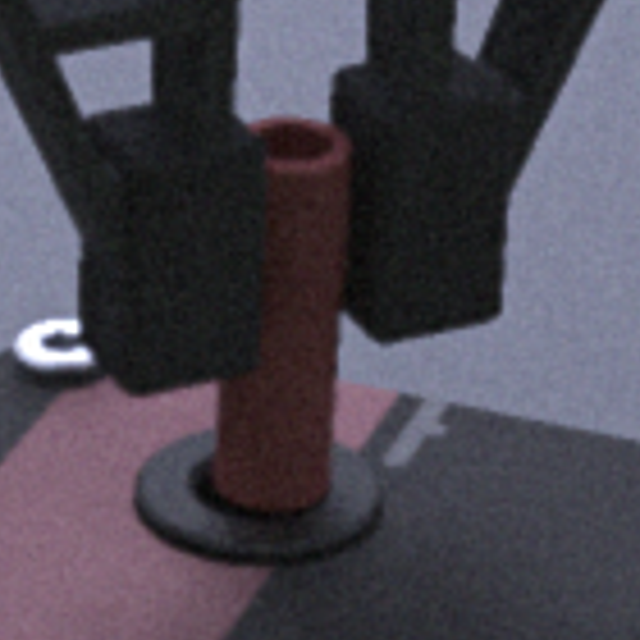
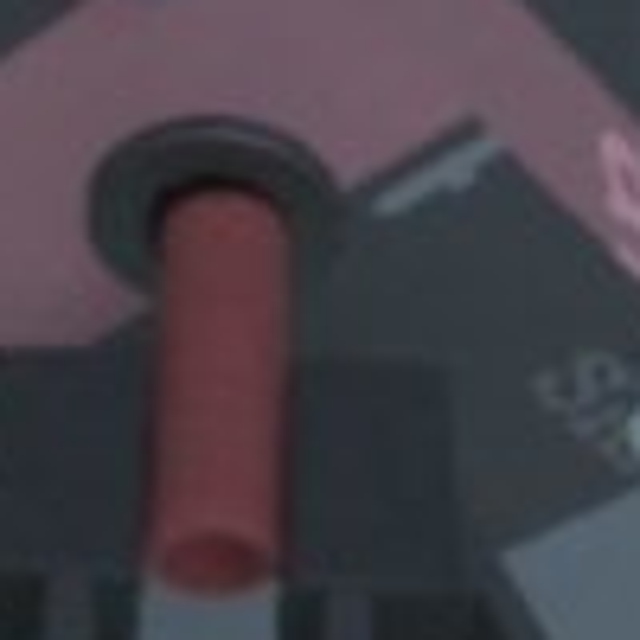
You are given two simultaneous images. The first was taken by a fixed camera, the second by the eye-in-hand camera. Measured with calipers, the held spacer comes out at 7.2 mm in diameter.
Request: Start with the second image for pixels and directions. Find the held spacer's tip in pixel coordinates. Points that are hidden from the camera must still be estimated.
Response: [224, 236]

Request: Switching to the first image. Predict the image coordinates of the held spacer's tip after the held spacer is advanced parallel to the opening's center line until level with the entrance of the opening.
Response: [271, 483]

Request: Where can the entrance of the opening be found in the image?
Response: [259, 482]

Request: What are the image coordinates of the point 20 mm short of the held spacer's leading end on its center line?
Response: [288, 193]

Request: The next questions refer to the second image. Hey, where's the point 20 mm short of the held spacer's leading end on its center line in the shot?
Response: [214, 510]

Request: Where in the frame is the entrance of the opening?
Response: [213, 228]

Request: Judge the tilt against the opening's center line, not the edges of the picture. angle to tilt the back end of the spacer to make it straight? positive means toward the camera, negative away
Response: +1.9°

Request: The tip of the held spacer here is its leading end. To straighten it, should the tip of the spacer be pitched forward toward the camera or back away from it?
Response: The tip should be pitched back away from the camera.

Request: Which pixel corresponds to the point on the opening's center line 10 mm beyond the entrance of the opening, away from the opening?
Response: [206, 354]

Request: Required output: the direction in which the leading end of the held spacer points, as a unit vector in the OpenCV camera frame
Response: [0.07, -0.73, 0.68]

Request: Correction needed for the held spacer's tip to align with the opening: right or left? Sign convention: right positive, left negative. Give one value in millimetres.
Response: -0.7

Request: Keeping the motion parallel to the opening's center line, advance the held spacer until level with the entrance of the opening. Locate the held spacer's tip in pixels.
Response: [224, 233]

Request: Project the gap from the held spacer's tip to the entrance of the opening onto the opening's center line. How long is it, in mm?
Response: 0.3 mm

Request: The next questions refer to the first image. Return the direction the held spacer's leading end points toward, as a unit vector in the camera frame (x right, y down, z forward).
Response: [-0.05, 0.88, 0.48]

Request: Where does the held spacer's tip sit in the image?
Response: [271, 479]

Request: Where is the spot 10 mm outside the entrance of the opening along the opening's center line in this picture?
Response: [263, 340]

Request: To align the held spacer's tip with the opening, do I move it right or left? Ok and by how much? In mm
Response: Left, 0.7 mm

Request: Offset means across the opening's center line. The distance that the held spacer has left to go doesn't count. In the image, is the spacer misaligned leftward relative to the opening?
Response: No
